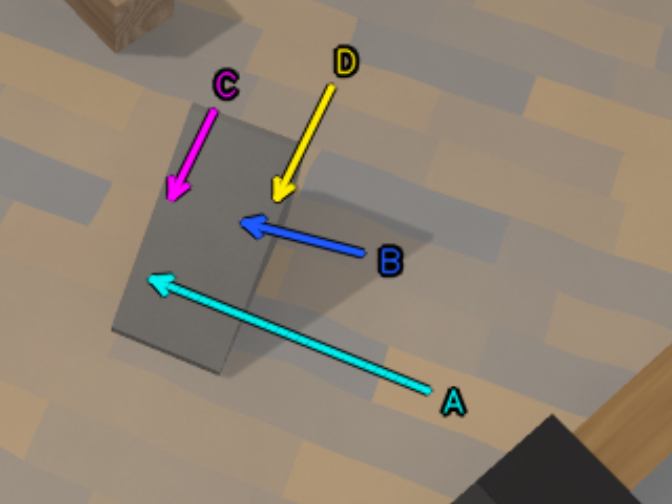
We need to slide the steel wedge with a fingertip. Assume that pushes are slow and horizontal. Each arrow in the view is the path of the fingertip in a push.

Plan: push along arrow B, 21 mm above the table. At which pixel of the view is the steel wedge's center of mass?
(215, 228)

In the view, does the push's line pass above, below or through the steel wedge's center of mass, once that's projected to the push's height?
Through it

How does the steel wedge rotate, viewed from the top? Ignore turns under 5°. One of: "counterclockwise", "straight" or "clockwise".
straight
